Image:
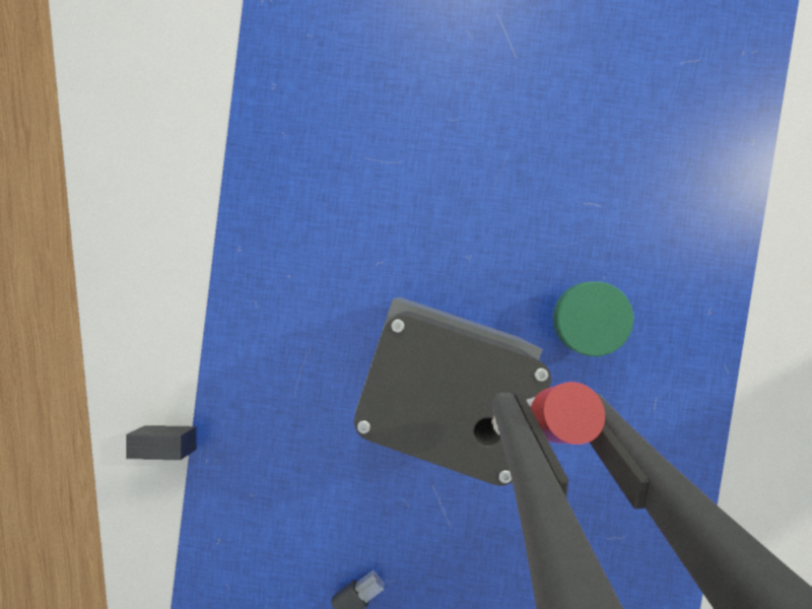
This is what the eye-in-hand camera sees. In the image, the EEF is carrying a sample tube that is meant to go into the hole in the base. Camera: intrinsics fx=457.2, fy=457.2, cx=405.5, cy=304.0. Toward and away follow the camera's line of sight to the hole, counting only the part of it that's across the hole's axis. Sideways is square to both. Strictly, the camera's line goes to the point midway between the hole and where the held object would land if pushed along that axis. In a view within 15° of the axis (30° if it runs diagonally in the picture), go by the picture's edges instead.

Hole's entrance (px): [488, 432]
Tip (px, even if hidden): [507, 422]
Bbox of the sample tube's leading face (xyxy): [493, 408, 521, 436]
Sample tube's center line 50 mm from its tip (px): [545, 416]
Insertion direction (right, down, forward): [0.05, -0.03, 1.00]
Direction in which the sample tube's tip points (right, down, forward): [0.00, 0.28, 0.96]
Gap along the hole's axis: 21.2 mm
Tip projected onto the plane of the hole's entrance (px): [499, 408]

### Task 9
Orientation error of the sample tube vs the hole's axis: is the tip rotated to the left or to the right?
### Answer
Left

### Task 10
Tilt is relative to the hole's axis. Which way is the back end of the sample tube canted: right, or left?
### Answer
It's canted right.

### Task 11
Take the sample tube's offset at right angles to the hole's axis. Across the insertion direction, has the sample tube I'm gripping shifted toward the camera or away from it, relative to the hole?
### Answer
It has shifted toward the camera.

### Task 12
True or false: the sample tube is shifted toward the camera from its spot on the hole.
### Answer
True

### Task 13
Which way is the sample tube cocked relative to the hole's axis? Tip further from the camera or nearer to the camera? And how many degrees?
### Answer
Further, 15°
